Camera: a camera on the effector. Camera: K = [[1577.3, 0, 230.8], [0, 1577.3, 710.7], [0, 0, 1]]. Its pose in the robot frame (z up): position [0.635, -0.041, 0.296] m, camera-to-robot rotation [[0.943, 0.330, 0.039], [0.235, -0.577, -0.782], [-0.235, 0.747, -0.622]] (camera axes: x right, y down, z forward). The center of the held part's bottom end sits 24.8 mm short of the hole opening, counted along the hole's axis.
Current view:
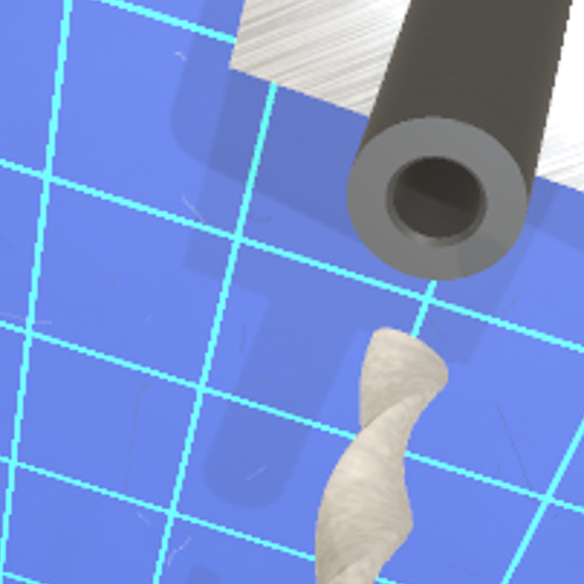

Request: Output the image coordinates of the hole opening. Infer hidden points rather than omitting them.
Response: [435, 202]
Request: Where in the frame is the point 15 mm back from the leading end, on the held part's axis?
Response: [377, 474]
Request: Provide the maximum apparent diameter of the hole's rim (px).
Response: 89
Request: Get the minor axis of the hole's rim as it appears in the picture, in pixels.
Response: 79
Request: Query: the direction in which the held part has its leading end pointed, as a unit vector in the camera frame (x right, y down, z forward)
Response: [0.24, -0.75, 0.62]
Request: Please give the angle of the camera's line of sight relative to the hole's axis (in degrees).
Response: 32
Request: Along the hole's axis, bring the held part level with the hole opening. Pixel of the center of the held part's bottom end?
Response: [455, 188]
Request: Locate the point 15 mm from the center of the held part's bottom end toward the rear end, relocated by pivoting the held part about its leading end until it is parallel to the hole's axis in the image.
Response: [377, 474]
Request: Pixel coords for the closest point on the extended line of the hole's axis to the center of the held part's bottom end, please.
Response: [389, 366]
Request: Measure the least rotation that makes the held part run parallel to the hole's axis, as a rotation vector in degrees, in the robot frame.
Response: [0, 0, 0]
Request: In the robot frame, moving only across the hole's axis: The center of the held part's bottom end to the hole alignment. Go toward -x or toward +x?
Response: -x
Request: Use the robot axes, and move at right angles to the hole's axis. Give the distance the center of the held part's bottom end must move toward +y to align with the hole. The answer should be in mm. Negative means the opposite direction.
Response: -2.0
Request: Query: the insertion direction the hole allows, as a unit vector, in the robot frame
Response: [0.00, 0.00, -1.00]
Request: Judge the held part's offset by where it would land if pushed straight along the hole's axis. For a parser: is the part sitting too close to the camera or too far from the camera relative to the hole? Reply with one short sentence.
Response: It is too close to the camera.
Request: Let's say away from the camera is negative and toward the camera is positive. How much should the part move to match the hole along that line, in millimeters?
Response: -1.8 mm
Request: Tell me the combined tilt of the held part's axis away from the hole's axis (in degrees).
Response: 0
